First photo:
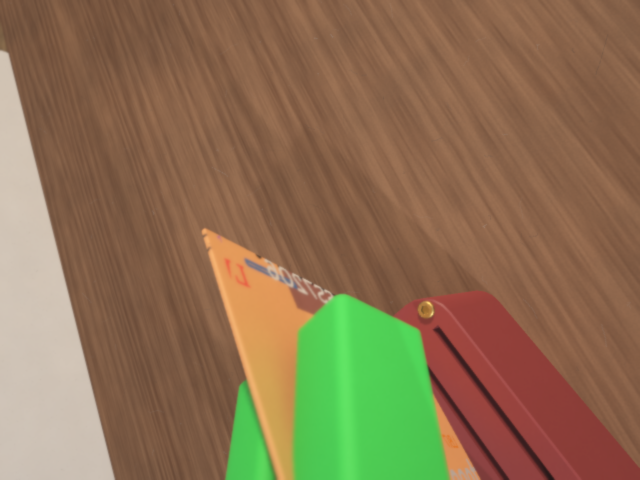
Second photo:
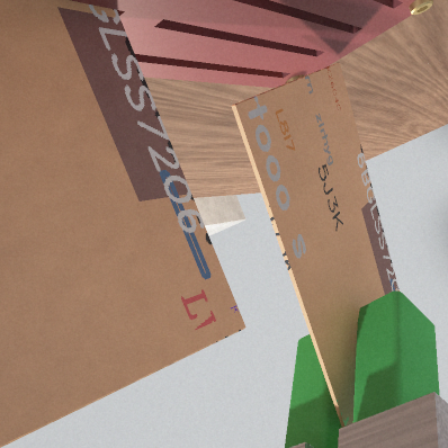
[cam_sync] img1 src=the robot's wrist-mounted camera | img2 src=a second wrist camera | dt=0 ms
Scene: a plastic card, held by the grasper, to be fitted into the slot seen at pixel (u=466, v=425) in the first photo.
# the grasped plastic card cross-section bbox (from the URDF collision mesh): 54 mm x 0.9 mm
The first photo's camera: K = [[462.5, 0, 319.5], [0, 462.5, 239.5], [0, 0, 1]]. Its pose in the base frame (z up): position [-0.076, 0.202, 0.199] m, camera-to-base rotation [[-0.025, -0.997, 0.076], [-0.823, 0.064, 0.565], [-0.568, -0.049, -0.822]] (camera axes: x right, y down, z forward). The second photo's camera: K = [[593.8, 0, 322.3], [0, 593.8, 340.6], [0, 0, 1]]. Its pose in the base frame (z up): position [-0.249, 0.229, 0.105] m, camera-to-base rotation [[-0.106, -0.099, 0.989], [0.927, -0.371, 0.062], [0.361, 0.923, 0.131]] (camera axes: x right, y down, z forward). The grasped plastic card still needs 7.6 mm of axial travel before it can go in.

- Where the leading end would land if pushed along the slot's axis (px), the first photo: x=445, y=397
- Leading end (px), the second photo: x=294, y=80

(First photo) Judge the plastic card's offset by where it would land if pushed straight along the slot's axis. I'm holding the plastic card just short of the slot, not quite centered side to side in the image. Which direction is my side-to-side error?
Leftward.
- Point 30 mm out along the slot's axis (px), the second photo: x=308, y=182

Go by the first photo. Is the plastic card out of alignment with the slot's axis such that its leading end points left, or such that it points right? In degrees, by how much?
Left, 1°

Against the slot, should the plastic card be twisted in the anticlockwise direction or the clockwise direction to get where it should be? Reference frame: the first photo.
anticlockwise

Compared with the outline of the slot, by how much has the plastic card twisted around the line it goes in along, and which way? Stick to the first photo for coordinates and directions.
Clockwise, 2°.
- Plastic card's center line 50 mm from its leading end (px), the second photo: x=354, y=286
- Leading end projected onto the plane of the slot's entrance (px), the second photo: x=281, y=46
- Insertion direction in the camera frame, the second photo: [-0.36, -0.92, -0.13]
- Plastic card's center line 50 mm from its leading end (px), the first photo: x=356, y=385
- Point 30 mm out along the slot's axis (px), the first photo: x=428, y=460
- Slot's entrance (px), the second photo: x=255, y=41
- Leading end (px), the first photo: x=436, y=403

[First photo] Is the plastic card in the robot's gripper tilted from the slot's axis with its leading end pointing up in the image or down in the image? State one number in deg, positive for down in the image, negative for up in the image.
18

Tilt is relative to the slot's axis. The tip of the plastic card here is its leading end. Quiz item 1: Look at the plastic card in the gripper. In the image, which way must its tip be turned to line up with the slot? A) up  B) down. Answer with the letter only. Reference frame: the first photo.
A
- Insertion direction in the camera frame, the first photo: [0.57, 0.05, 0.82]

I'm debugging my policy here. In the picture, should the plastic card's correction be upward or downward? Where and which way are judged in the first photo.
Downward

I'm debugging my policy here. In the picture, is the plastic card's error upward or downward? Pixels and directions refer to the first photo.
Upward

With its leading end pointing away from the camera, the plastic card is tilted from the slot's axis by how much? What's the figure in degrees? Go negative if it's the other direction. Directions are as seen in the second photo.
-17
